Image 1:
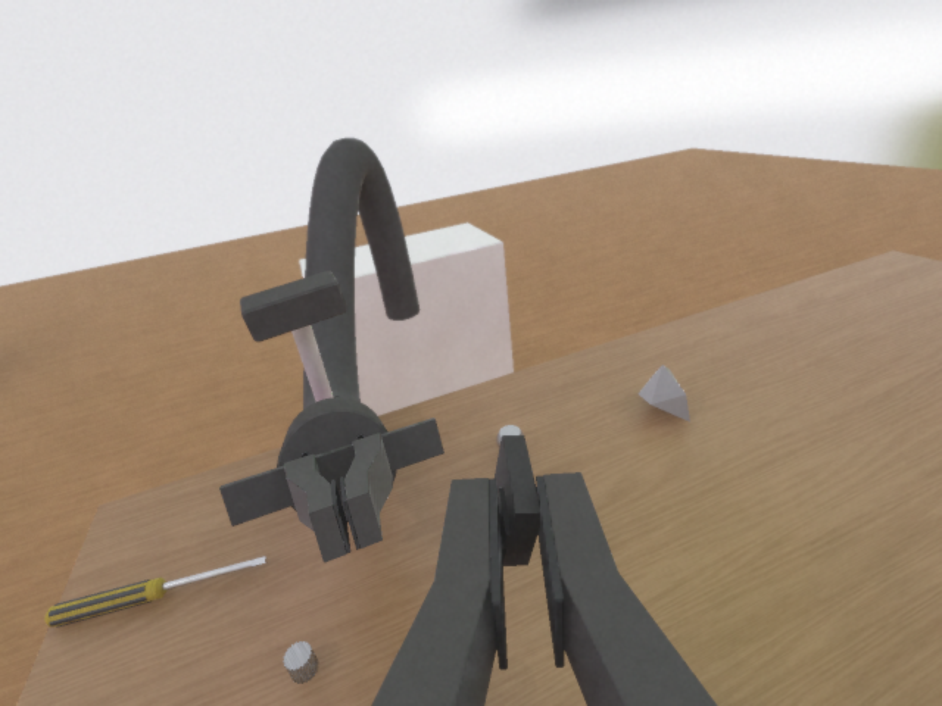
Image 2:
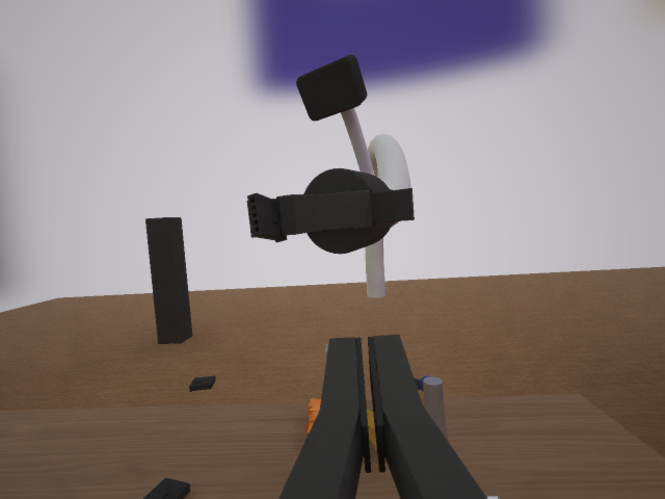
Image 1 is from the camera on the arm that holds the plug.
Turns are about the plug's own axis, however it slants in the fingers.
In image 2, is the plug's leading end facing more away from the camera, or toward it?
Toward
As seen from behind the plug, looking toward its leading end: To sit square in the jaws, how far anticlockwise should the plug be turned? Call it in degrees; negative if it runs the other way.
10
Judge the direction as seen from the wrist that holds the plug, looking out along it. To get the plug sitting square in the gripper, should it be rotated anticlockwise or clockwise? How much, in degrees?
10 degrees anticlockwise
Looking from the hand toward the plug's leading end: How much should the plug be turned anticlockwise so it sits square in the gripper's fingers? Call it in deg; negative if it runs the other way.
10
